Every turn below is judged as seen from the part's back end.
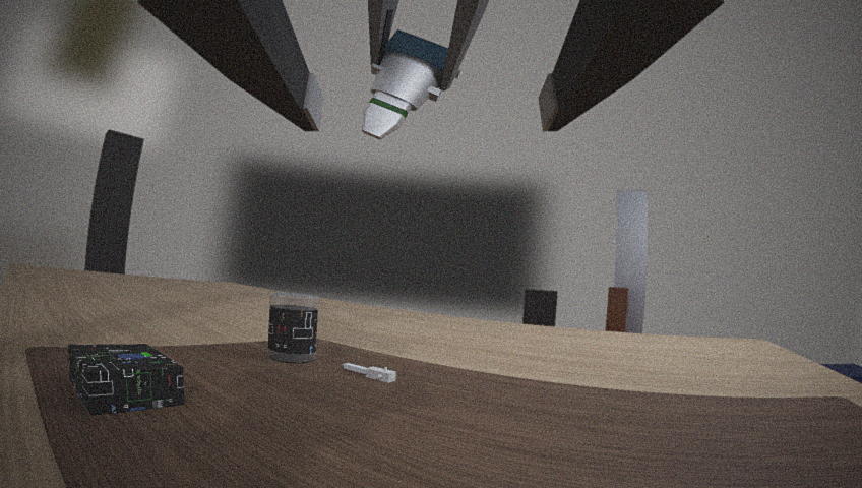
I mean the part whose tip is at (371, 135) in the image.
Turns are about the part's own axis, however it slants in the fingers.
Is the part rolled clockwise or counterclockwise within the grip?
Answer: Counterclockwise
